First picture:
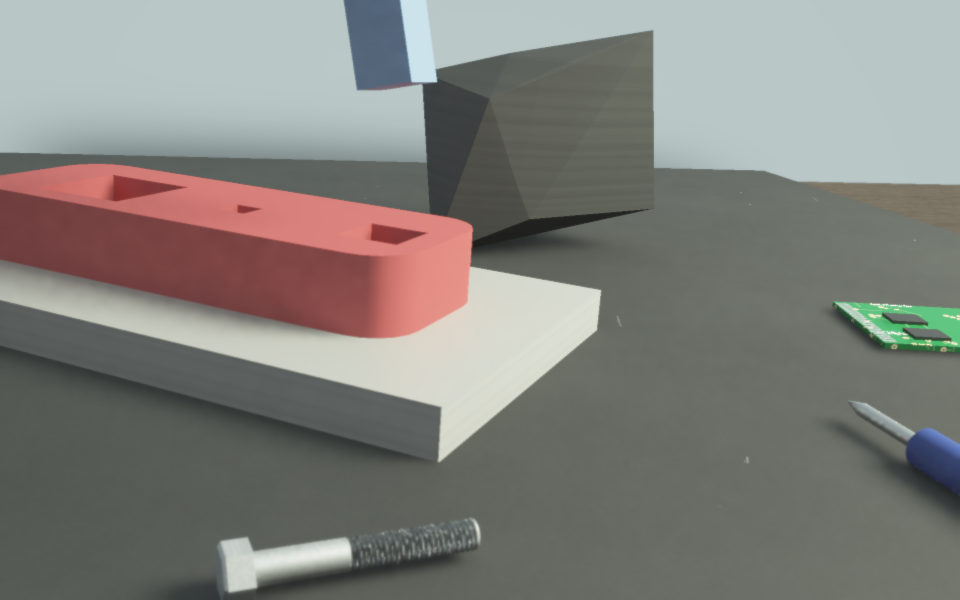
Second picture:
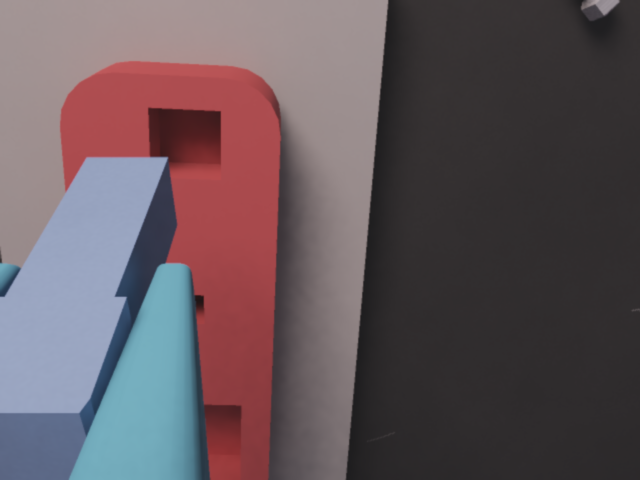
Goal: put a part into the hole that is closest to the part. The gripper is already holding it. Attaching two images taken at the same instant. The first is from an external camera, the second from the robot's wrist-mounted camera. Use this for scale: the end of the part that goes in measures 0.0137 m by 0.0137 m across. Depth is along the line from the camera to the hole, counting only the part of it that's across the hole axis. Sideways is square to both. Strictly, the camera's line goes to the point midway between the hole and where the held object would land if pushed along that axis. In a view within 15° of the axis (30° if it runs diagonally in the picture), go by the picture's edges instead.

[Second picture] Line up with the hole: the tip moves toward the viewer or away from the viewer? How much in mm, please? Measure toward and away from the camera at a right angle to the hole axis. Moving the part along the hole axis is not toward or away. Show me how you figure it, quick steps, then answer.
The second picture: tip at [133, 192], hole at [185, 144]
The first picture: tip at [397, 86], hole at [383, 233]
Let g be the gap along the axis, d the offset away from the second picture's camera, and s the offset to the right in the second picture
s ≈ -3.5 mm
In the second picture it looks 11.6 mm out along the axis: 0.28 g + 0.96 d + 0.04 s = 11.6
In the first picture it looks 33.4 mm out along the axis: 0.97 g + 0.2 d - 0.11 s = 33.4
Solving: g = 33.5 mm, d = 2.4 mm
=> 2.4 mm toward
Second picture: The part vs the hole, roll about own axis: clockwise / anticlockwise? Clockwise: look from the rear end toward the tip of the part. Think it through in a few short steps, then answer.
Across its tip, its midline runs from [94, 192] to [172, 192]
Matched to the hole, that would run from [94, 190] to [173, 194]
So it's rolled about 4° anticlockwise
=> anticlockwise
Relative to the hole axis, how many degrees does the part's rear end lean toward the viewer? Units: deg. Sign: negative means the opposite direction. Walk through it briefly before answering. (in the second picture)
If it were straight, the part would be seen about 22° from end-on
It's seen about 34° from end-on
Its rear end leans 34 - 22 = 12° away from the viewer, so its tip points toward the viewer
=> -12
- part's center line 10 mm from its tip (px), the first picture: [391, 41]
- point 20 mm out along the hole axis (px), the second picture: [170, 170]
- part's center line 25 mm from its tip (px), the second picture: [94, 281]
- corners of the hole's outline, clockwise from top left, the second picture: [147, 107], [220, 111], [220, 180], [150, 177]
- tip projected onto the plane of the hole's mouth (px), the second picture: [165, 145]
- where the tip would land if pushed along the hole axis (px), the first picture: [391, 230]
